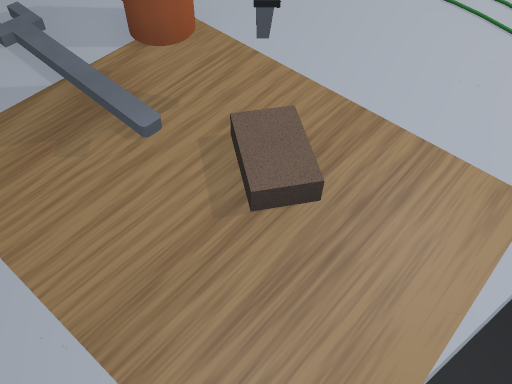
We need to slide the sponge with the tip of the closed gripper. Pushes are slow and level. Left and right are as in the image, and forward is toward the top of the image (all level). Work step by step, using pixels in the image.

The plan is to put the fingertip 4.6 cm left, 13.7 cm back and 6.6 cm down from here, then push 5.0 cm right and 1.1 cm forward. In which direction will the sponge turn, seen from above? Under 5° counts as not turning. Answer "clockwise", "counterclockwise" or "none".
Center of mass: [273, 155]
Path: [206, 195] to [266, 186]
Looking along the push, its line passes 2.9 cm right of the center of mass.
Pushing on the right turns it counterclockwise.
Answer: counterclockwise
